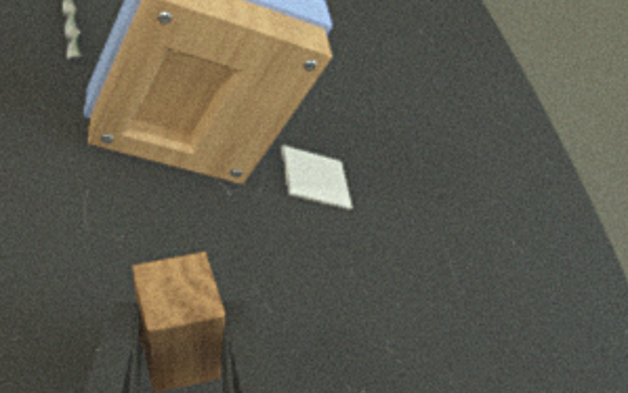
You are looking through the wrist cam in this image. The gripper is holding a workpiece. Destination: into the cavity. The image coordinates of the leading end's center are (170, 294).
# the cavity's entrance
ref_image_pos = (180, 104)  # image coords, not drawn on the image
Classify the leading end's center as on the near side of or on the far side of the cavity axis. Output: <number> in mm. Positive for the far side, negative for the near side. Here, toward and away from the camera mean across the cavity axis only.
4
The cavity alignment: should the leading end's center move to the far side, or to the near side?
Near side
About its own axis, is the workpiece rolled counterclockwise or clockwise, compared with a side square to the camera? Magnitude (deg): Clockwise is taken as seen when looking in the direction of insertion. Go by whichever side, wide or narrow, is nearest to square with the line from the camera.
7° clockwise
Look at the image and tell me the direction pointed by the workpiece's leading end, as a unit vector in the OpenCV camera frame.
[-0.22, -0.68, 0.70]
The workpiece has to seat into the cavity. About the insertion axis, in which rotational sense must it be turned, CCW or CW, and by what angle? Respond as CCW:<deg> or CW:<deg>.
CW:22
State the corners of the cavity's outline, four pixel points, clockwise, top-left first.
(168, 53), (236, 74), (190, 149), (128, 132)
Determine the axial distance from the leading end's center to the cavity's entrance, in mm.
73
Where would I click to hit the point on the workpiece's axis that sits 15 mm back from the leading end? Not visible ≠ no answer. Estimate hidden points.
(182, 339)
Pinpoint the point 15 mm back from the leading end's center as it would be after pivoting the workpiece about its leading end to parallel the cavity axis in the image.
(170, 341)
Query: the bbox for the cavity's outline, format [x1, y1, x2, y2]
[128, 53, 236, 149]
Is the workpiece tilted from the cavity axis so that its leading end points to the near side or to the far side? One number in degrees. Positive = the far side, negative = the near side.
3
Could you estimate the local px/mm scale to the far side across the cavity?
2.1
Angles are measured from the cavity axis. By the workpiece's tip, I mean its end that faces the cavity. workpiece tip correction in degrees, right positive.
12
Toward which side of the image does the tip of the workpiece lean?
Left
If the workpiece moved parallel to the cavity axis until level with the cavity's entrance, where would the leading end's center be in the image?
(169, 113)
